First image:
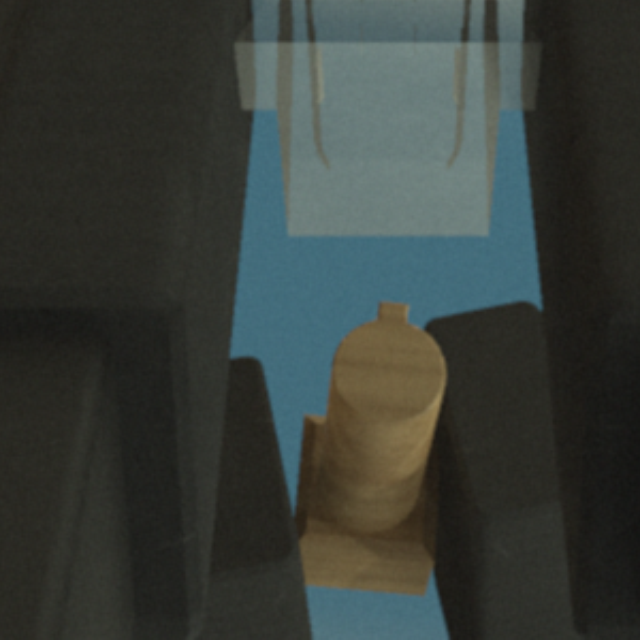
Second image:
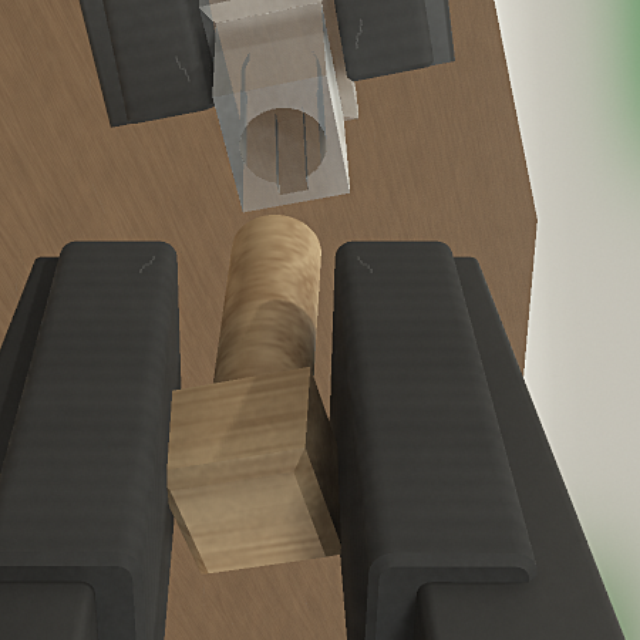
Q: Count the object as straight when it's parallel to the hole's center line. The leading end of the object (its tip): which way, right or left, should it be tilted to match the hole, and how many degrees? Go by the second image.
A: Left, 4°

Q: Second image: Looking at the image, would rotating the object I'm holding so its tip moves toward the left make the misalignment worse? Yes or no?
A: No

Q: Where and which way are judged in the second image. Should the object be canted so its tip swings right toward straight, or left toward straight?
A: Left

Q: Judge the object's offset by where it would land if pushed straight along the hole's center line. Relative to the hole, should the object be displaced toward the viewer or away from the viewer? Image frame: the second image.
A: Away from the viewer

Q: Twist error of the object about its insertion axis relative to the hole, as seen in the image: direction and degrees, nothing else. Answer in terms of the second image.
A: counterclockwise 4°

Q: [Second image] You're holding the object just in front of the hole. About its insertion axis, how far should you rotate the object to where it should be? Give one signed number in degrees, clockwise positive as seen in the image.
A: +4°

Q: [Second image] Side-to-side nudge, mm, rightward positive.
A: 0.8 mm

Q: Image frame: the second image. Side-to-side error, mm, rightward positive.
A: -0.8 mm
